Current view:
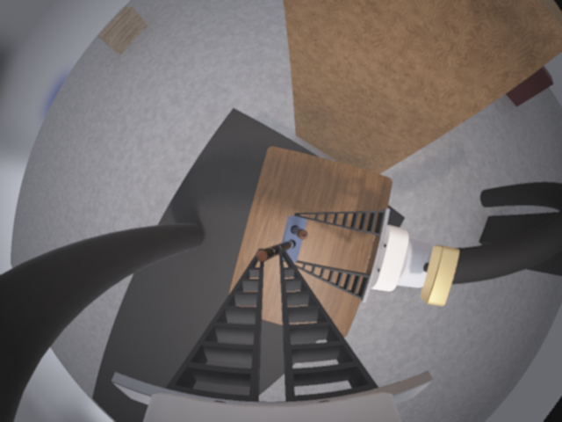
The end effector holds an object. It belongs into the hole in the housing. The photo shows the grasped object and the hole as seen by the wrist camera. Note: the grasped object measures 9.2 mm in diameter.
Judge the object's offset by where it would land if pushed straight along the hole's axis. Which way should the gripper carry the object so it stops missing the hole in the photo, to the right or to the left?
It should carry it to the right.
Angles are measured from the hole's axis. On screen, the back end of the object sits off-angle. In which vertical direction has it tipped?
Up
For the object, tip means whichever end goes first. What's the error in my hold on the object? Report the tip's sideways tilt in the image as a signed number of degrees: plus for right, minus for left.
16°
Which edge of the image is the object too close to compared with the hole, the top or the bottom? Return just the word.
top
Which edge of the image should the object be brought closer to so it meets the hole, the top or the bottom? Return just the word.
bottom
